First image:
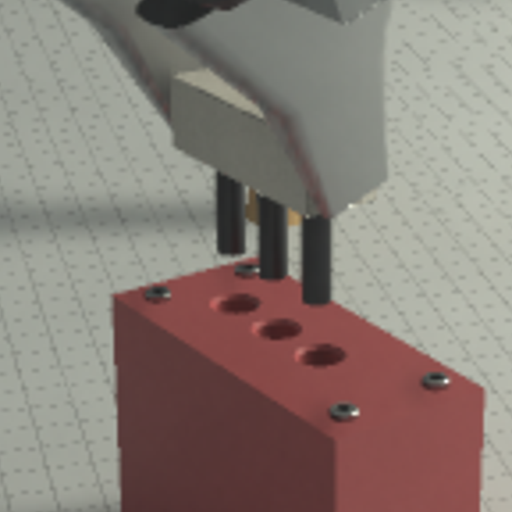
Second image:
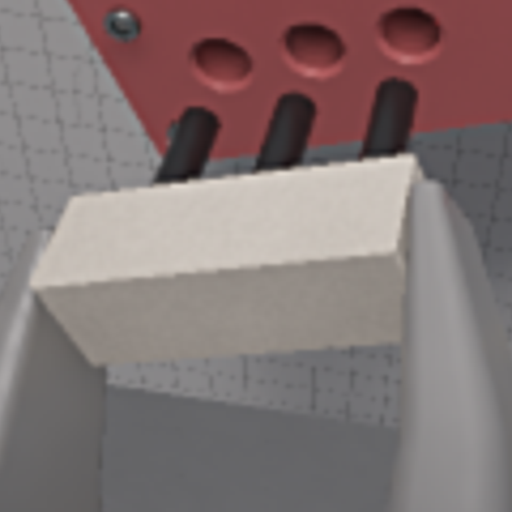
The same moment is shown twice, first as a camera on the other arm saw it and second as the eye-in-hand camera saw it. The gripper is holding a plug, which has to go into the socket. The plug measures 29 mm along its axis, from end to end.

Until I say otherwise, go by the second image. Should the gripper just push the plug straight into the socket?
Yes. It's lined up and straight, so push it straight in.
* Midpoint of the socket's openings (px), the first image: (277, 328)
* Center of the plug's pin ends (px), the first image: (273, 275)
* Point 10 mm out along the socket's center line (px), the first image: (276, 272)
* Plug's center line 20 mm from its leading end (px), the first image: (271, 157)
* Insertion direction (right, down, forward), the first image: [-0.07, 0.90, 0.43]
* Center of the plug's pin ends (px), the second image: (296, 108)
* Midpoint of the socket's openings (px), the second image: (313, 50)
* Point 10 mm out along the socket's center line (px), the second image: (295, 106)
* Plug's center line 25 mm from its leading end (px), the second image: (242, 277)
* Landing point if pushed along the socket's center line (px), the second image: (313, 54)
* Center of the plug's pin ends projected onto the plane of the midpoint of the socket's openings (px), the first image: (273, 329)
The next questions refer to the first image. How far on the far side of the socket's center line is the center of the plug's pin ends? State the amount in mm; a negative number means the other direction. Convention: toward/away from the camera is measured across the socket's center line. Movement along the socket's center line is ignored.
0
